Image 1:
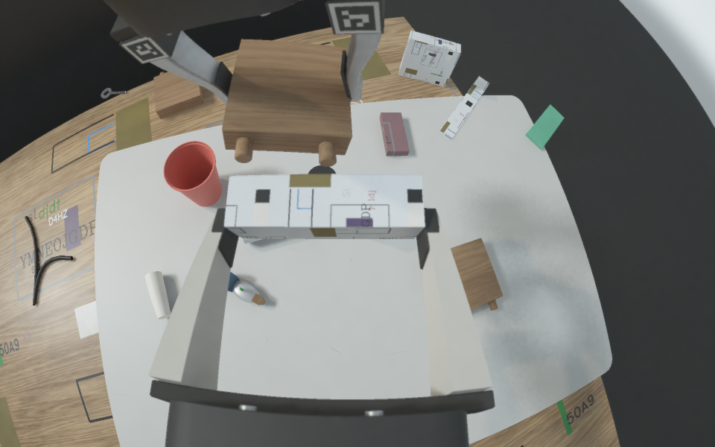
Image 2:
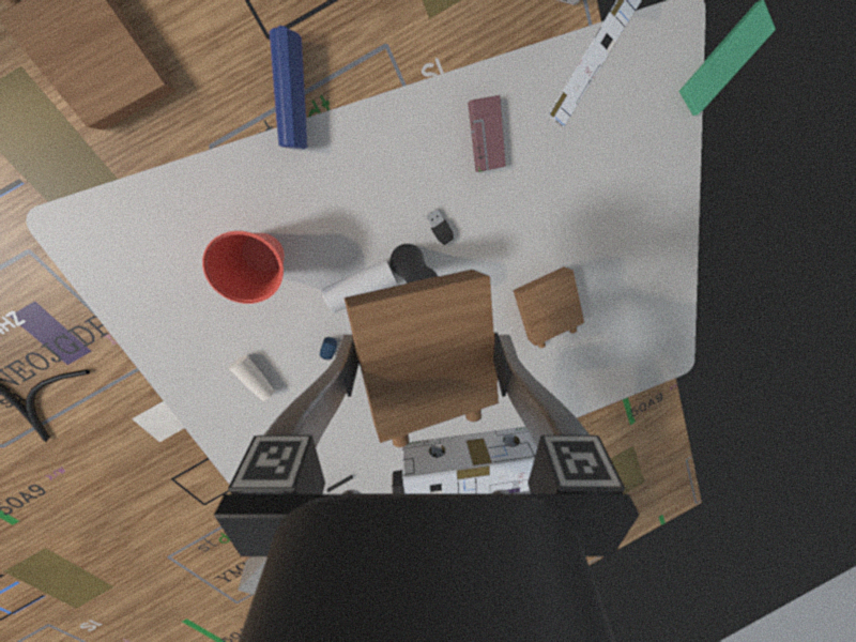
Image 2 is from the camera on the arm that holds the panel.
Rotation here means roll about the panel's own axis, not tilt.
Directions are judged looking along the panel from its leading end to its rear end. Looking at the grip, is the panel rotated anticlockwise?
No
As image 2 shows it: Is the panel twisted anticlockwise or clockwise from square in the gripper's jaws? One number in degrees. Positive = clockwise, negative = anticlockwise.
-18.9
